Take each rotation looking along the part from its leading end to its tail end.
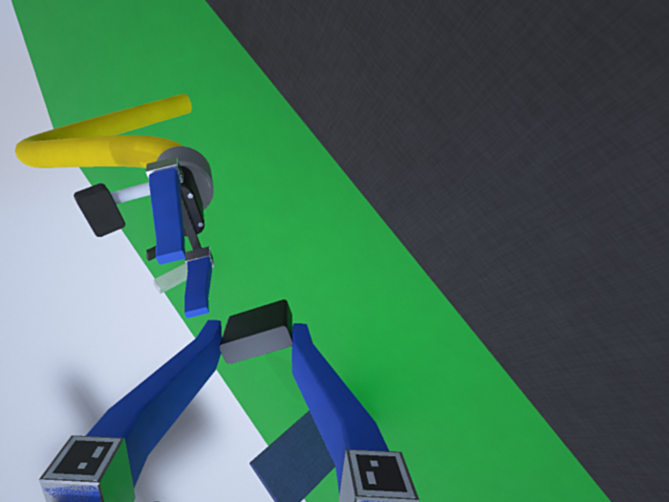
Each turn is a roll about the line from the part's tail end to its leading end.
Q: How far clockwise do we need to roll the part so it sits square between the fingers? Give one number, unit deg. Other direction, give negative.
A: -21
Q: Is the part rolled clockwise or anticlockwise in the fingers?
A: clockwise
